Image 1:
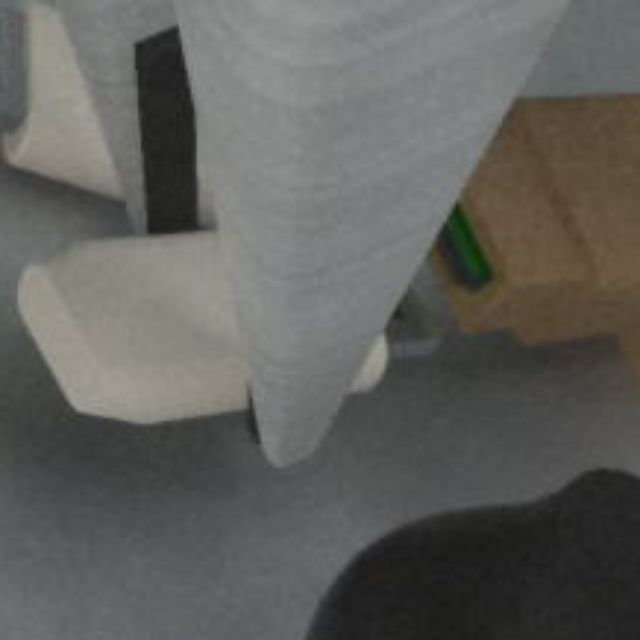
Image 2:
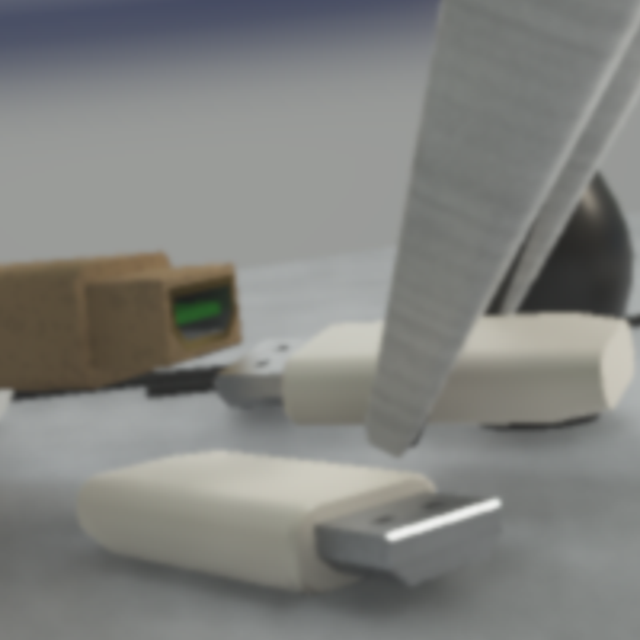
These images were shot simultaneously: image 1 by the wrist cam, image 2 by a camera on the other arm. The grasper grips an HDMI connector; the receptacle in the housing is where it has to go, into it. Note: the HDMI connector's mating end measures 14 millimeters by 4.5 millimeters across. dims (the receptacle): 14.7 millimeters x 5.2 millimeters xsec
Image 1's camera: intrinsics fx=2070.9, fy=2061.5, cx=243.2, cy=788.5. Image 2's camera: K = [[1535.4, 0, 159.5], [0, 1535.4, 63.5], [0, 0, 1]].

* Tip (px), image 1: x=401, y=299
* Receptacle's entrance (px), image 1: x=449, y=229
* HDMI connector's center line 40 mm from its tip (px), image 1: x=87, y=335
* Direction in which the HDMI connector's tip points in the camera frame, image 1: [0.77, -0.22, 0.59]
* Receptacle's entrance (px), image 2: x=204, y=312
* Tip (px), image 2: x=242, y=376
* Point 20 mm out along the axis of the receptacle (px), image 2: x=366, y=303
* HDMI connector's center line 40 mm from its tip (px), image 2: x=586, y=364
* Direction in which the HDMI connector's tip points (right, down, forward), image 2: [-0.88, 0.12, 0.47]
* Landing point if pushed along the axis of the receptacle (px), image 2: x=223, y=376
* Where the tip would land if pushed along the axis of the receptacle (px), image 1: x=418, y=297
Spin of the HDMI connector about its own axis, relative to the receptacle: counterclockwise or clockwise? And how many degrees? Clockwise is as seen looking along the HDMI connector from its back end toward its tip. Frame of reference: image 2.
Counterclockwise, 8.5°
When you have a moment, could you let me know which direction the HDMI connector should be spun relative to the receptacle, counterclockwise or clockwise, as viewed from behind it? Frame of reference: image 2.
Clockwise
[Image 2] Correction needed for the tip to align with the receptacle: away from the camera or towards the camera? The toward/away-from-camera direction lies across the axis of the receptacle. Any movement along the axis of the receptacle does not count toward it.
Towards
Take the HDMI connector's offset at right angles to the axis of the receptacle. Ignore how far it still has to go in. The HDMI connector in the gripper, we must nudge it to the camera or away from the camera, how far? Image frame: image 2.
To the camera, 4 mm.
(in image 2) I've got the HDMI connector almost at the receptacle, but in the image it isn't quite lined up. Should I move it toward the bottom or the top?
top
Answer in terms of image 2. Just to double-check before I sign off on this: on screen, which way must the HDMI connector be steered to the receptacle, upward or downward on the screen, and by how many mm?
Upward, 7 mm
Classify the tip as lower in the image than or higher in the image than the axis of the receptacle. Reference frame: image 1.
Lower
